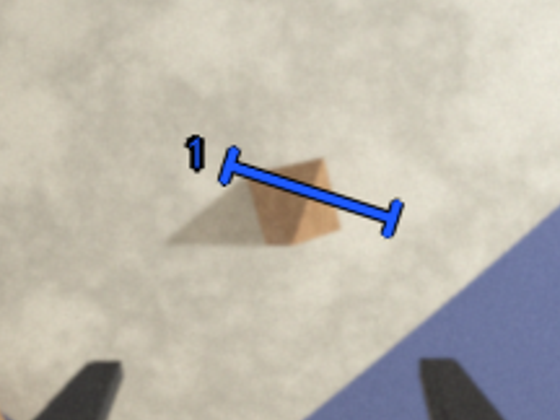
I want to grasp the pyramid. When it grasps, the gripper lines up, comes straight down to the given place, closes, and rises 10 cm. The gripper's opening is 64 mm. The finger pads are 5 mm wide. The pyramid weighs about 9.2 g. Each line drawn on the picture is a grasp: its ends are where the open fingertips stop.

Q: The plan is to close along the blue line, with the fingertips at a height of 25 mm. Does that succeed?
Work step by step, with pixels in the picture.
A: Open fingertips: (229, 165) and (392, 218)
Way in: clear.
Between the pads: nothing. They close 4 mm to the side of it.
Answer: No
